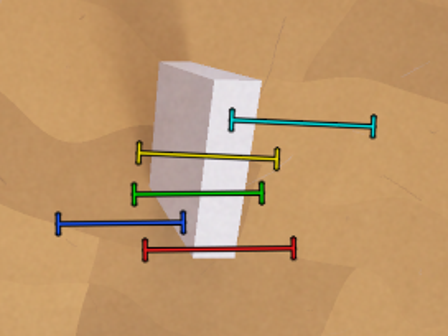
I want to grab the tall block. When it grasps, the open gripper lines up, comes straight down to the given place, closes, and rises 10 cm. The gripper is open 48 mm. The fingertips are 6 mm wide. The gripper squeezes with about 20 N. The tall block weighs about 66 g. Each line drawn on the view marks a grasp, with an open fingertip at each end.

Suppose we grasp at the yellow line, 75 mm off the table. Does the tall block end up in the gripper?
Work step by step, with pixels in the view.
Open fingertips: [138, 152] and [276, 159]
Way in: clear.
The fingers overlap it by 19 mm from their tips.
Width at the pads: 14 mm
Once gripped, the pads press on it head-on.
Weight: about 66 g
Center of mass: [191, 146], 2 mm horizontally from the middle of where it's gripped
The pads can hold that.
Answer: Yes.
